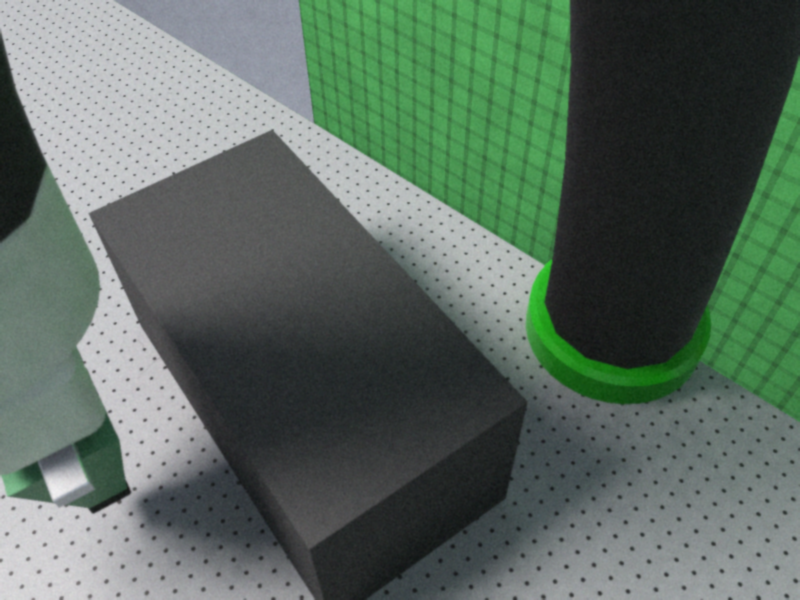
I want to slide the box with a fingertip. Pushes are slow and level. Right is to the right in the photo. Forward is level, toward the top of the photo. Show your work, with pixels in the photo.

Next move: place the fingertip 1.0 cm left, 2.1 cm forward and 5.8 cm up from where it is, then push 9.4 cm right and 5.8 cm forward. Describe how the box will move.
Center of mass: (299, 357)
Path: (45, 372) to (301, 255)
Looking along the push, its line passes 2.1 cm left of the center of mass.
Pushing on the left turns it clockwise.
Answer: It slides, and turns clockwise by about 30° (seen from above).
